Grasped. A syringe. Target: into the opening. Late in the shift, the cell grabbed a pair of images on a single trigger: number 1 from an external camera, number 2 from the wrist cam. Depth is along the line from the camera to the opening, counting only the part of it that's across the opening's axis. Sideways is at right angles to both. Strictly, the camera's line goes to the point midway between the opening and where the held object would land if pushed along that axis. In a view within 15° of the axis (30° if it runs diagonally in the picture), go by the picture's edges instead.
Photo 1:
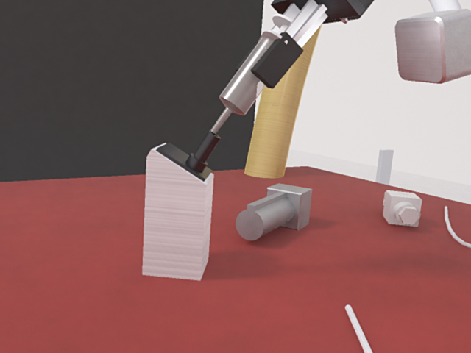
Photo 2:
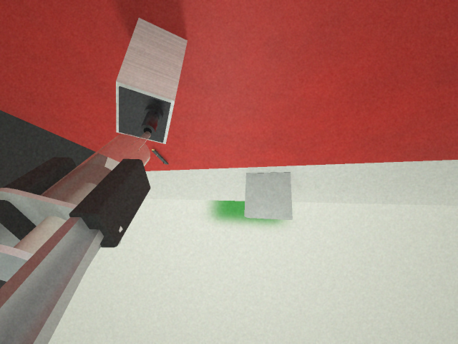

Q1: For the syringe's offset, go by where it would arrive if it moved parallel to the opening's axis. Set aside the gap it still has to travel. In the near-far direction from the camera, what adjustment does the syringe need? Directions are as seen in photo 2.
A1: Move it nearer the camera.

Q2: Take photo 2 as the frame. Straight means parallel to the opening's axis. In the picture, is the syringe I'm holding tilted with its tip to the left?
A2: No

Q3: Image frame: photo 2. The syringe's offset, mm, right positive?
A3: 1 mm

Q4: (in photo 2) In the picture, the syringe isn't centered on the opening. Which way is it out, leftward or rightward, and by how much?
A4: Rightward, 1 mm
